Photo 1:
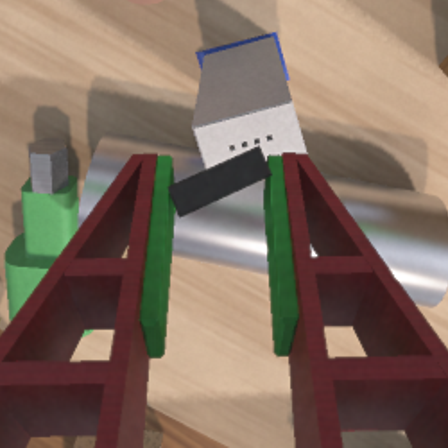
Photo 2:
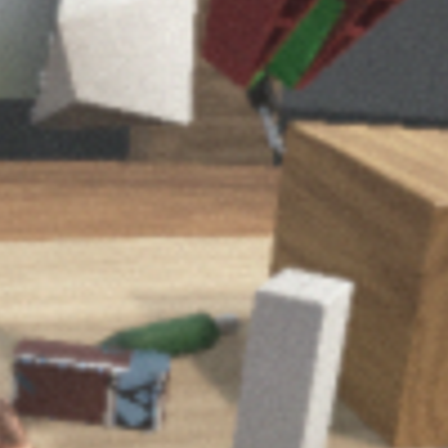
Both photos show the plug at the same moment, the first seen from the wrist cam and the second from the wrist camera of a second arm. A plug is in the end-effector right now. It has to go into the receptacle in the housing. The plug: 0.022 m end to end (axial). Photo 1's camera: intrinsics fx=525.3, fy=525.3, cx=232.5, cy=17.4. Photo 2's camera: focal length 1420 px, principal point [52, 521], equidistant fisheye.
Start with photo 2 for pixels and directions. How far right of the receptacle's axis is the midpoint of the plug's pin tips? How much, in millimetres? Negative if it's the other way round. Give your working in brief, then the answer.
Leading end at [278, 149], receptacle at [305, 284]
Gap along the axis ≈ 23.3 mm
Pushed straight in, it lands at [260, 280]
Its miss has a component of 45.3 px left
Scale that way ≈ 5.7 px/mm
Offset = 45.3 / 5.7 = 7.9 mm
Final answer: -7.9
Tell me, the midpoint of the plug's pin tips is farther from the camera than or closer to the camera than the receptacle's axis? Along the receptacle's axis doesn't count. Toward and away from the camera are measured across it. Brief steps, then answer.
Photo 2: leading end at [278, 149], receptacle at [305, 284]
Photo 1: leading end at [220, 177], receptacle at [250, 143]
Let g be the gap along the axis, d the offset away from photo 2's camera, and s the offset to the right in photo 2
s ≈ -7.9 mm
In photo 2 it looks 22.3 mm out along the axis: 0.98 g + 0.22 d = 22.3
In photo 1 it looks -5.0 mm across the axis (right is positive): 0.9 d + 0.43 s = -5.0
Solving: g = 23.2 mm, d = -1.8 mm
Final answer: Closer
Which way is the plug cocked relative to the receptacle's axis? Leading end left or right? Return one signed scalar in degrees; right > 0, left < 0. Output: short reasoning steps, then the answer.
Leading end at [278, 149]
10 mm back along its center line: [261, 94]
If it were straight, that would be at [285, 92]
The difference has a component of 24.3 px left
At about 5.86 px/mm, that's 24.3 / 5.86 = 4.1 mm
Its back end leans asin(4.1 / 10) = 24° that way, so its leading end points right
Final answer: 24
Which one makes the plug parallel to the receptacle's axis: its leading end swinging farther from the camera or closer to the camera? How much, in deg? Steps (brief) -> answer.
If it were straight, the plug would be seen about 83° from end-on
It's seen about 99° from end-on
Its back end leans 99 - 83 = 16° farther from the camera, so its leading end points closer to the camera
Final answer: Farther, 16°
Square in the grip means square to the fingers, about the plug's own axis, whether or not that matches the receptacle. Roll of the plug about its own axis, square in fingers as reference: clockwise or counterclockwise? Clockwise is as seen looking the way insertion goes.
Counterclockwise
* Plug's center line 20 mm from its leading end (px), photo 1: [220, 180]
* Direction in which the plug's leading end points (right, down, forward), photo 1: [-0.02, 0.28, 0.96]
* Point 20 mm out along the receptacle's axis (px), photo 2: [321, 173]
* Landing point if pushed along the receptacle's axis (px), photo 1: [222, 114]
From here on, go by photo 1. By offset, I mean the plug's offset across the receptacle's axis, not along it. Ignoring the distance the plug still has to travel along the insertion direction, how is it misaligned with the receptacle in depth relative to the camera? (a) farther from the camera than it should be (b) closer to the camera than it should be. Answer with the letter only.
b
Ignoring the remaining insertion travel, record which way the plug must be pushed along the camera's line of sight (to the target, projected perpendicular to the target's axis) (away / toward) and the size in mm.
Away, 6.2 mm
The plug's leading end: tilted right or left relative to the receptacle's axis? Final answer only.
Left
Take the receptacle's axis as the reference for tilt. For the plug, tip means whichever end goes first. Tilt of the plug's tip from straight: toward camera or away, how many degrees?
Away, 29°
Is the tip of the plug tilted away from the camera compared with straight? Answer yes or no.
yes
